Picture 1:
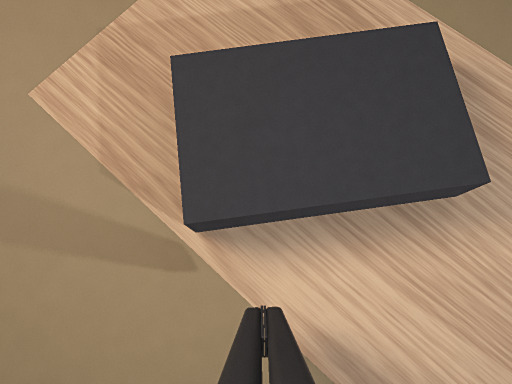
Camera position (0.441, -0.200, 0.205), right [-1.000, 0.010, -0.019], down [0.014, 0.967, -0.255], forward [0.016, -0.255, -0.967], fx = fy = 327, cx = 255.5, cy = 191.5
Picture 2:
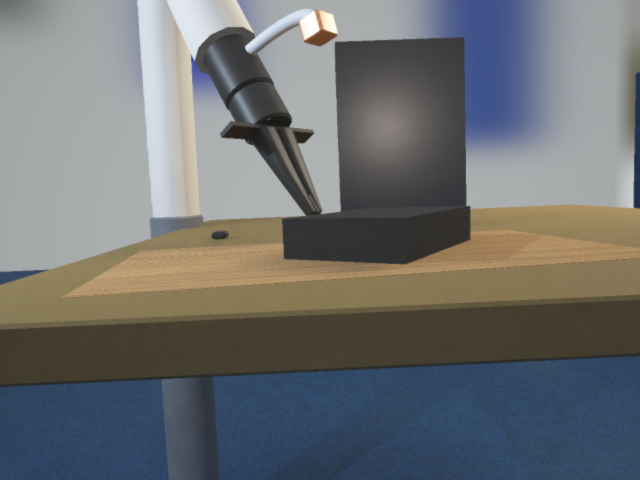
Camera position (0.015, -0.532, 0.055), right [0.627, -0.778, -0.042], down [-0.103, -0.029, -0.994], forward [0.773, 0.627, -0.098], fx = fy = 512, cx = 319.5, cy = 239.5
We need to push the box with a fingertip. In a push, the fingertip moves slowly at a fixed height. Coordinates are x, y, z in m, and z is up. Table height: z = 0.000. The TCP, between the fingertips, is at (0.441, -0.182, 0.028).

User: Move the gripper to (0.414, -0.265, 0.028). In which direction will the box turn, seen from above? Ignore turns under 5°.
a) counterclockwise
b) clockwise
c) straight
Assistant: c

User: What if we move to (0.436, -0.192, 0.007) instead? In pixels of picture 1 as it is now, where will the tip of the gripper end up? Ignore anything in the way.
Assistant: (271, 290)
